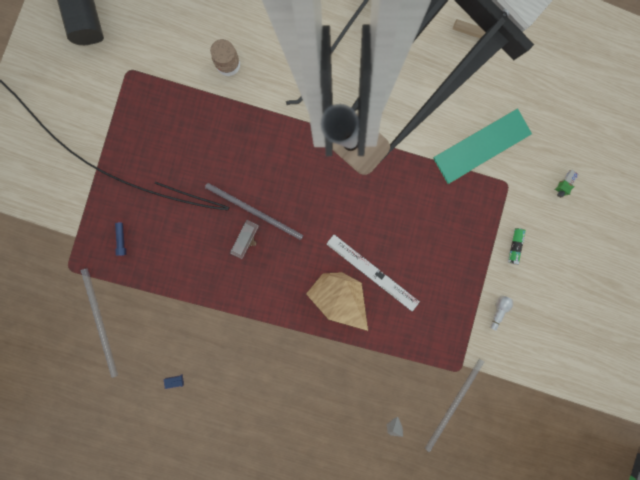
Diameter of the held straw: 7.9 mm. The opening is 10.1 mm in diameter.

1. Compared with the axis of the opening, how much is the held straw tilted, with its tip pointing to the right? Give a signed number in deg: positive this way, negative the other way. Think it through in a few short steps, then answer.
Tip at (350, 141)
50 mm back along its center line: (349, 138)
If it were straight, that would be at (350, 138)
The difference has a component of 1.0 px to the left
At about 2.15 px/mm, that's 1.0 / 2.15 = 0.5 mm
Its back end leans asin(0.5 / 50) = 1° that way, so its tip points to the right
Answer: 1

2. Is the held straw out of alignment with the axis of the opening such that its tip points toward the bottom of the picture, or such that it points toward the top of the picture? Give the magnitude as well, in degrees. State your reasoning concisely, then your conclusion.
Tip at (350, 141)
50 mm back along its center line: (349, 138)
If it were straight, that would be at (350, 138)
The difference has a component of 0.0 px toward the top of the picture
At about 2.24 px/mm, that's 0.0 / 2.24 = 0.0 mm
Its back end leans asin(0.0 / 50) = 0° that way
Answer: 0 deg
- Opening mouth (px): (350, 142)
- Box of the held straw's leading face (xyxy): [344, 134, 357, 148]
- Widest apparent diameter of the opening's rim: 17 px
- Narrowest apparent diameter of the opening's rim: 16 px
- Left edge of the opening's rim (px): (342, 142)
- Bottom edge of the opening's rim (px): (350, 151)
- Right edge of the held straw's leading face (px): (357, 141)
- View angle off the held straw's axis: 2 deg
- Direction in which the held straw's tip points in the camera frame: [0.08, -0.26, 0.96]

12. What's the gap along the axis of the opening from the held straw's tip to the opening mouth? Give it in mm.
Unclear when looking along the axis: probably 0 to 22 mm. A side view would settle it.
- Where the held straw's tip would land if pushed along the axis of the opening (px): (350, 141)
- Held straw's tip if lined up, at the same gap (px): (350, 142)
